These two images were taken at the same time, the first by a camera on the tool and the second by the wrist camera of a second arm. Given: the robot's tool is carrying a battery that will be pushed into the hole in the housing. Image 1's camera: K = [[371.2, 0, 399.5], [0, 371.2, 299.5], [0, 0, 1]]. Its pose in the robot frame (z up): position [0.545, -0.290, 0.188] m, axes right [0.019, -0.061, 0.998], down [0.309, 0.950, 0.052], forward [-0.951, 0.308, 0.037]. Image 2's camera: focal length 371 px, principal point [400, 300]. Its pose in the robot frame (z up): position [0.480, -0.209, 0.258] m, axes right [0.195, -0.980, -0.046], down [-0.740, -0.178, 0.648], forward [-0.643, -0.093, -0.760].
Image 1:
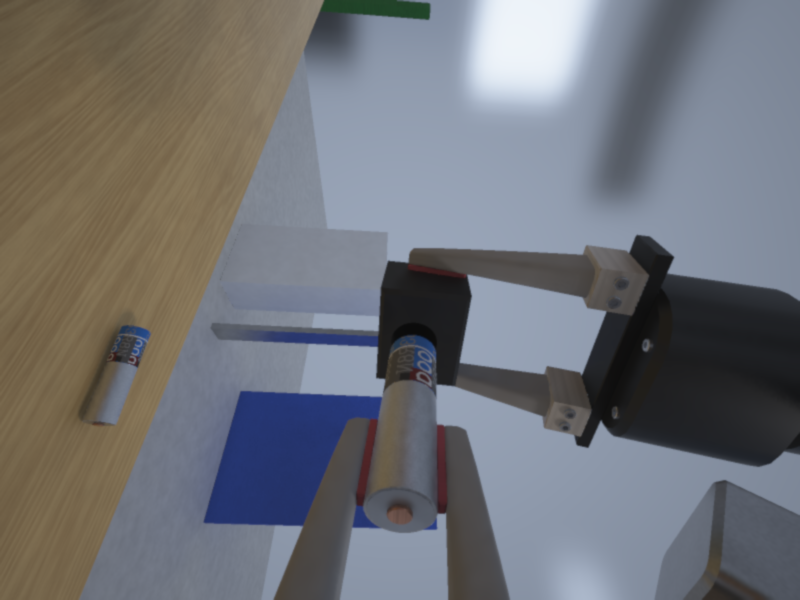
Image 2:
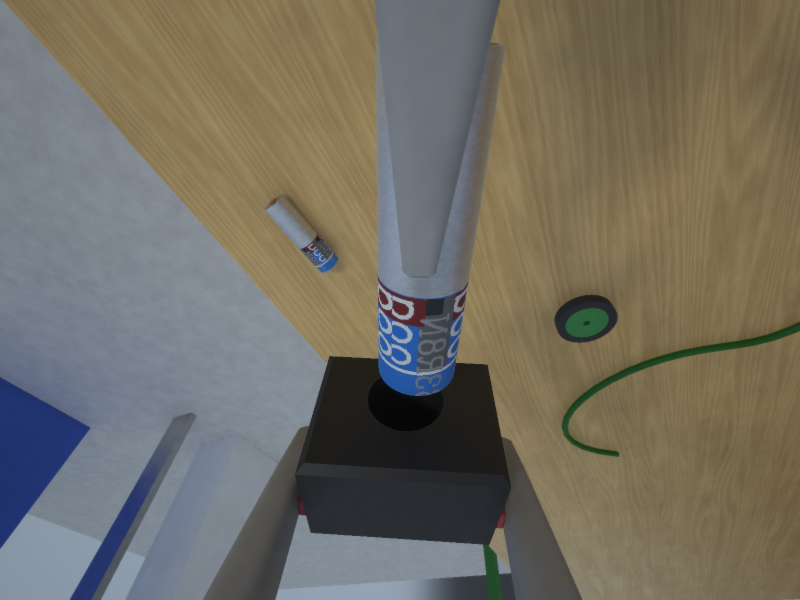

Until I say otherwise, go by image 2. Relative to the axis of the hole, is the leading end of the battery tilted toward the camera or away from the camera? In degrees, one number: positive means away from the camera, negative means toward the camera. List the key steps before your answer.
If it were straight, the battery would be seen about 44° from end-on
It's seen about 44° from end-on
Its tail end leans 44 - 44 = 0°
Answer: 0
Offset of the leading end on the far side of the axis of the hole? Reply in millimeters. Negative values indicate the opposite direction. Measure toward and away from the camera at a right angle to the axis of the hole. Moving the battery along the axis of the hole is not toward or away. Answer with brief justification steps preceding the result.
Image 2: leading end at [416, 367], hole at [405, 398]
Image 1: leading end at [413, 354], hole at [413, 342]
Let g be the gap along the axis, d the offset away from image 2's camera, and s the offset to the right in image 2
s ≈ 2.2 mm
In image 2 it looks 7.4 mm out along the axis: 0.63 g + 0.77 d - 0.01 s = 7.4
In image 1 it looks -0.1 mm across the axis (right is positive): -1.0 d + 0.05 s = -0.1
Solving: g = 11.5 mm, d = 0.2 mm
Answer: +0.2
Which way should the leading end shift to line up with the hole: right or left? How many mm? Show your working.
Leading end at [416, 367], hole at [405, 398]
Gap along the axis ≈ 11.5 mm
Pushed straight in, it lands at [414, 398]
Its miss has a component of 8.5 px right
Scale that way ≈ 3.83 px/mm
Offset = 8.5 / 3.83 = 2.2 mm
Answer: Left, 2.2 mm
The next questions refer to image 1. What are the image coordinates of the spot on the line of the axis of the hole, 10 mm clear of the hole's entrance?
[413, 356]
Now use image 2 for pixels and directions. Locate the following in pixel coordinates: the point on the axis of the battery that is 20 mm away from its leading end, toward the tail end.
[421, 300]
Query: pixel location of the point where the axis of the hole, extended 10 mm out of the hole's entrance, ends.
[406, 371]
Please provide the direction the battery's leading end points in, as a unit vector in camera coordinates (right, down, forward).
[-0.03, 0.81, 0.58]
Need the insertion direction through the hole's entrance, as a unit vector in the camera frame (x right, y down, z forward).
[-0.02, 0.81, 0.59]
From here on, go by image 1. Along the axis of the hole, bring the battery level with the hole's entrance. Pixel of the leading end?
[414, 337]
